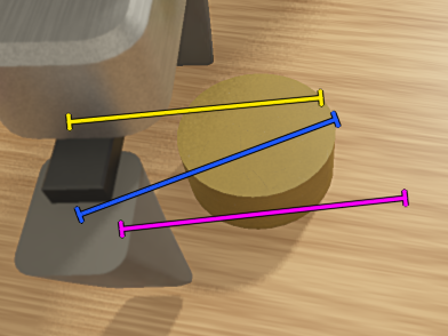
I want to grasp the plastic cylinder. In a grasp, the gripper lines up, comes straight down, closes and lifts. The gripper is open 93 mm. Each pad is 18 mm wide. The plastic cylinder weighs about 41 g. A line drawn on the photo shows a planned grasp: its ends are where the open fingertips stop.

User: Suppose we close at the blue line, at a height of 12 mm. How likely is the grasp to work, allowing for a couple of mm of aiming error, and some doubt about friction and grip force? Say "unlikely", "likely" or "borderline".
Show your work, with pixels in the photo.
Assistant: Open fingertips: [79, 214] and [335, 119]
Way in: clear.
The fingers overlap it by 9 mm from their tips.
Width at the pads: 52 mm
Once gripped, the pads press on it head-on.
Weight: about 41 g
Center of mass: [259, 149], 0 mm horizontally from the middle of where it's gripped
The pads can hold that.
Answer: likely
